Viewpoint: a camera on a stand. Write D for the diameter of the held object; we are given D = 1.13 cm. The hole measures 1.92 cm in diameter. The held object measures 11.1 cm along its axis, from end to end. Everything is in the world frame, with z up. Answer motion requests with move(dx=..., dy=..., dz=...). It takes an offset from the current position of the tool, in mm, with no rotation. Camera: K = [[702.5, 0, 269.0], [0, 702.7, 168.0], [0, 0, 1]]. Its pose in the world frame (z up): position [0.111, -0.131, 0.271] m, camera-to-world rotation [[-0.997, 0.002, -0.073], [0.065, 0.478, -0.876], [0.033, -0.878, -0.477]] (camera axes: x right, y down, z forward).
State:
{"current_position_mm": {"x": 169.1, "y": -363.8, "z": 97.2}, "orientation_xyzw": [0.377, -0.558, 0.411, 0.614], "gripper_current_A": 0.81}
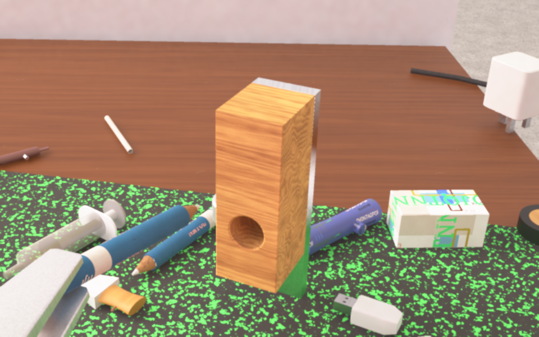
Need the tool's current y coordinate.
-363.8 mm

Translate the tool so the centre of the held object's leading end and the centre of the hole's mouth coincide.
move(dx=-23.6, dy=6.3, dz=-12.5)
